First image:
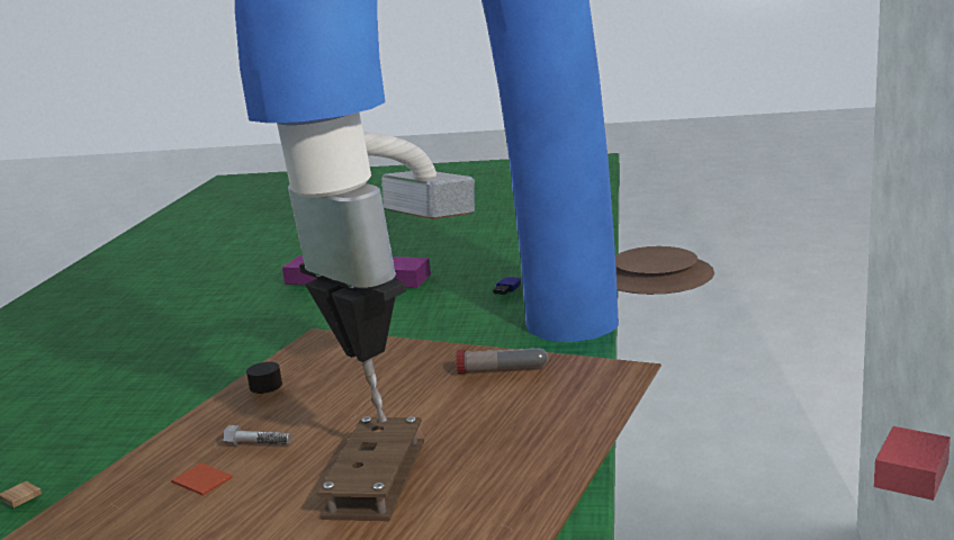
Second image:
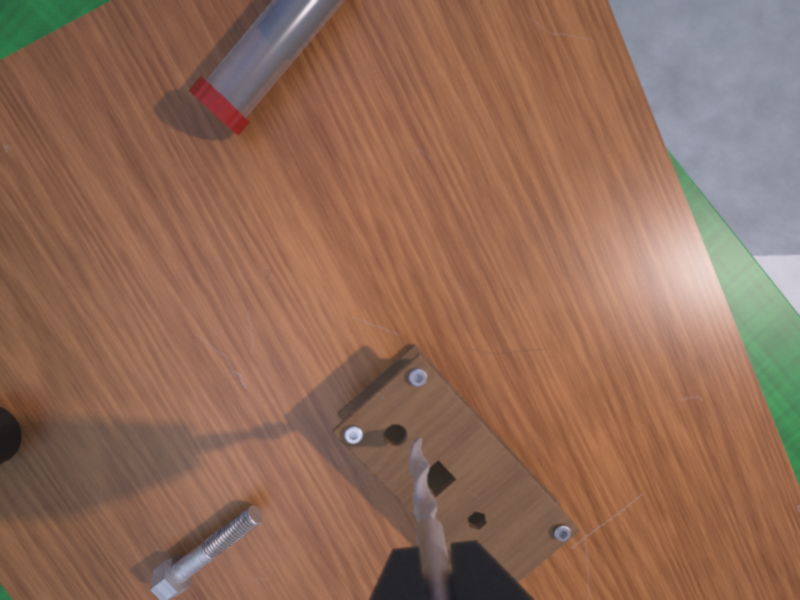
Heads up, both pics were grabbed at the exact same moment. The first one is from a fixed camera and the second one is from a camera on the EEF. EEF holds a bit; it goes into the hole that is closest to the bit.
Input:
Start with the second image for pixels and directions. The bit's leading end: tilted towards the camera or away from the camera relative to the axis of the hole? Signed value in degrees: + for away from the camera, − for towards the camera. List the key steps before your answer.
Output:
Leading end at (416, 445)
50 mm back along its center line: (437, 584)
If it were straight, that would be at (437, 560)
The difference has a component of 25.1 px away from the camera
At about 4.42 px/mm, that's 25.1 / 4.42 = 5.7 mm
Its rear end leans asin(5.7 / 50) = 7° that way, so its leading end points towards the camera
So: -7
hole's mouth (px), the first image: (377, 429)
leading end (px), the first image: (381, 421)
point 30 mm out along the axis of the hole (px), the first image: (371, 387)
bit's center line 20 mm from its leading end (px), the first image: (375, 394)
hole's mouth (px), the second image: (395, 435)
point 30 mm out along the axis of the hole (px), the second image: (398, 483)
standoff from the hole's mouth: 8.0 mm
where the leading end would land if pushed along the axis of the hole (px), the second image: (414, 434)
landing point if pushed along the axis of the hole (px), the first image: (383, 432)
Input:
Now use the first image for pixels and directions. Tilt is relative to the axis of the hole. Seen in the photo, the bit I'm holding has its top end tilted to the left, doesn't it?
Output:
Yes
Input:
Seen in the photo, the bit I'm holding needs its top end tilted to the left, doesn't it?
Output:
No
